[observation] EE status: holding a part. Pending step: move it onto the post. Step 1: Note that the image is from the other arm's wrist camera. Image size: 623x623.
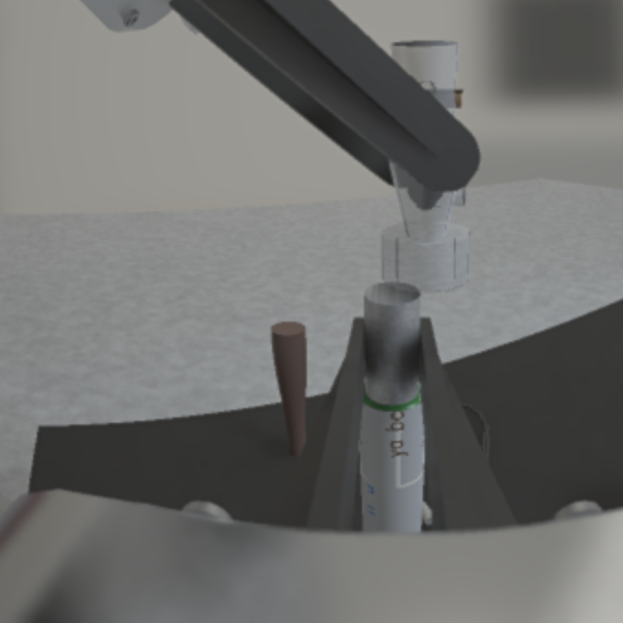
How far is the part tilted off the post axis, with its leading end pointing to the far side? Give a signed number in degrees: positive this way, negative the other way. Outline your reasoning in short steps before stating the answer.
If it were straight, the part would be seen about 67° from end-on
It's seen about 70° from end-on
Its tail end leans 70 - 67 = 3° to the far side, so its leading end points to the near side
=> -3
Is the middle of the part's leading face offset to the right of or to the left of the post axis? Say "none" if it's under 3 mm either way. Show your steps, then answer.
Leading end at [425, 277], post at [392, 293]
Gap along the axis ≈ 1.2 mm
Pushed straight on, it lands at [425, 282]
Its miss has a component of 33.4 px right
Scale that way ≈ 4.56 px/mm
Offset = 33.4 / 4.56 = 7.3 mm
=> Right
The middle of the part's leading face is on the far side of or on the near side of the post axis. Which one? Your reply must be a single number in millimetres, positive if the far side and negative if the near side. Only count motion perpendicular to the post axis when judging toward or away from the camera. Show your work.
Leading end at [425, 277], post at [392, 293]
Gap along the axis ≈ 1.2 mm
Pushed straight on, it lands at [425, 282]
Its miss has a component of 11.0 px to the far side
Scale that way ≈ 1.8 px/mm
Offset = 11.0 / 1.8 = 6.1 mm
=> +6.1
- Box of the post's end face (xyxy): [363, 282, 420, 304]
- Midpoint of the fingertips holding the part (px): [442, 177]
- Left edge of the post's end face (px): [363, 292]
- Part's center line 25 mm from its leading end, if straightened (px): [427, 169]
